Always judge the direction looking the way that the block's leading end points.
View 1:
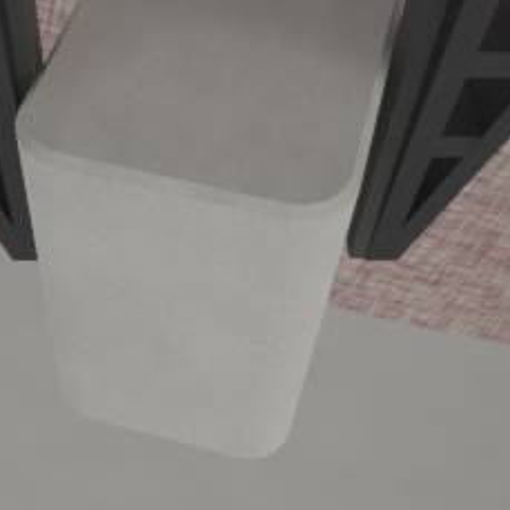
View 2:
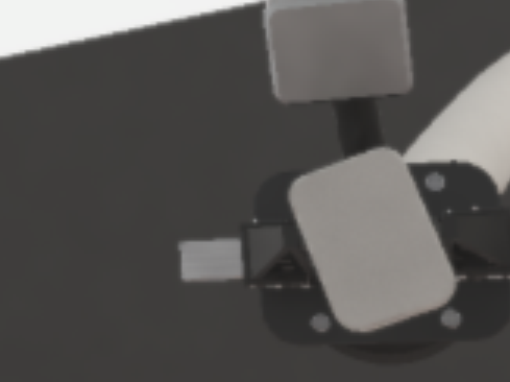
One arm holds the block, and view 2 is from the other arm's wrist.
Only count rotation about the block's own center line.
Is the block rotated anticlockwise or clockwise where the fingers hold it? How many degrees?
clockwise, 17°
